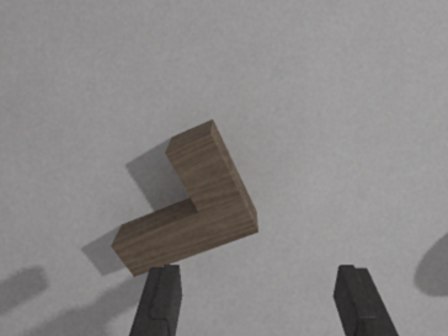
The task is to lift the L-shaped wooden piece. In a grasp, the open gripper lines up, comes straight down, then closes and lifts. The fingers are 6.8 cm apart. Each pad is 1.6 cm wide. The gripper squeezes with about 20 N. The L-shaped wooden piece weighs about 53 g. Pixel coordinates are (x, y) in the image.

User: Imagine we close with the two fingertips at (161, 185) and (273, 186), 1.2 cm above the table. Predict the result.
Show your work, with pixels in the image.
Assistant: Way in: clear.
The fingers overlap it by 1.4 cm from their tips.
Width at the pads: 3.6 cm
Once gripped, the pads press on it head-on.
Weight: about 53 g
Center of mass: (192, 209), 2.3 cm horizontally from the middle of where it's gripped
The pads can hold that.
Answer: It's held firmly, and lifts cleanly.
